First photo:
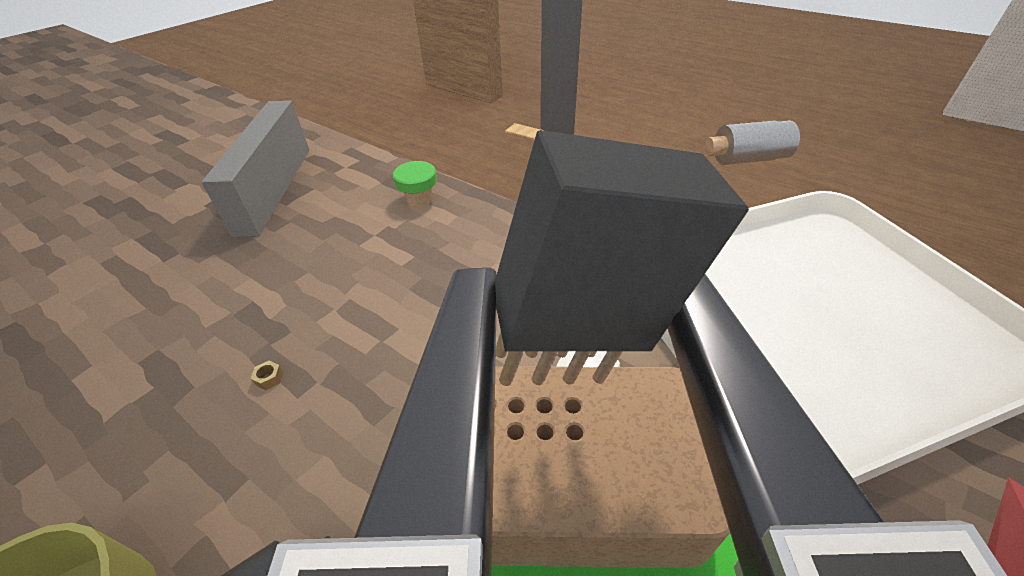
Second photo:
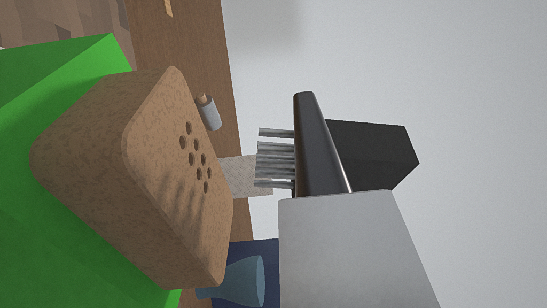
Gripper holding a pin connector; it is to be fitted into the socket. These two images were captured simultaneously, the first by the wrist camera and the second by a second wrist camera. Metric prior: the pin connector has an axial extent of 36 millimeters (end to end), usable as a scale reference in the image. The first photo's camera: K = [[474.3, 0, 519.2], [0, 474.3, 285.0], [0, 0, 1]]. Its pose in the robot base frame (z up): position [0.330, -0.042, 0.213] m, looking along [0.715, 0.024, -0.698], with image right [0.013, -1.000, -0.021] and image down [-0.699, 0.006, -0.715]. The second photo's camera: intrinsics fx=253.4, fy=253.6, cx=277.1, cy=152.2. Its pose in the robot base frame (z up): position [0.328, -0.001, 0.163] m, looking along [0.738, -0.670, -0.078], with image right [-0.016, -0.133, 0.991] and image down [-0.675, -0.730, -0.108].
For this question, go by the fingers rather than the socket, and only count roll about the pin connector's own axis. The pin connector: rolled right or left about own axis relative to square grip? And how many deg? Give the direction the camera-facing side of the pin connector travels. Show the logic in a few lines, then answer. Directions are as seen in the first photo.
Across its tip, its midline runs from (498, 366) to (598, 365)
Square in the fingers, that would run from (497, 358) to (600, 372)
So it's rolled about 10° right
Answer: Right, 10°

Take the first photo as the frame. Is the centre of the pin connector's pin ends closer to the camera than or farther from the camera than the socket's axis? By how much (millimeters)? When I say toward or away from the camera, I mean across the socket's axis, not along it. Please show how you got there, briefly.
The first photo: tip at (549, 365), socket at (530, 418)
The second photo: tip at (256, 159), socket at (198, 159)
Let g be the gap along the axis, d the offset away from the first photo's camera, and s the offset to the right in the first photo
s ≈ 3.1 mm
In the first photo it looks 7.9 mm out along the axis: 0.5 g + 0.86 d - 0.03 s = 7.9
In the second photo it looks 13.8 mm out along the axis: 0.93 g + 0.29 d + 0.24 s = 13.8
Solving: g = 13.6 mm, d = 1.4 mm
Answer: Farther, 1.4 mm

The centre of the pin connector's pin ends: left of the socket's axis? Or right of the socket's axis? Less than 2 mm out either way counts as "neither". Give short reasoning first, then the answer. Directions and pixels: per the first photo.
Tip at (549, 365), socket at (530, 418)
Gap along the axis ≈ 13.7 mm
Pushed straight in, it lands at (547, 411)
Its miss has a component of 17.6 px right
Scale that way ≈ 5.68 px/mm
Offset = 17.6 / 5.68 = 3.1 mm
Answer: Right

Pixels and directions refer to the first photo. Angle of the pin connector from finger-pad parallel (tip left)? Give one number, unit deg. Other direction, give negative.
15

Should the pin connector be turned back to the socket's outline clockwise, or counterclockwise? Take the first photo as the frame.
clockwise

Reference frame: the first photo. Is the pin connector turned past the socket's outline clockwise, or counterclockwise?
counterclockwise

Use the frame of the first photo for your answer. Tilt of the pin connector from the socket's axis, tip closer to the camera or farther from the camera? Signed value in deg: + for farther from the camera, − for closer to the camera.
-1

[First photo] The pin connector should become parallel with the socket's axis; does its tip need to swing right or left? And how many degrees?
Right, 15°

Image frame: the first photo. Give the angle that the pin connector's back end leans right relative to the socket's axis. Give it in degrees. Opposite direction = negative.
15
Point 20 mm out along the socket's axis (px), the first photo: (529, 346)
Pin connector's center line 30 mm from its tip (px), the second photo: (370, 167)
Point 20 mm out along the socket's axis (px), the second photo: (279, 150)
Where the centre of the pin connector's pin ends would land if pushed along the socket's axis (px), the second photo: (203, 165)

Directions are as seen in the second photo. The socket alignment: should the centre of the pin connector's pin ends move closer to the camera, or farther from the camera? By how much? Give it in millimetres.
Closer, 3.0 mm
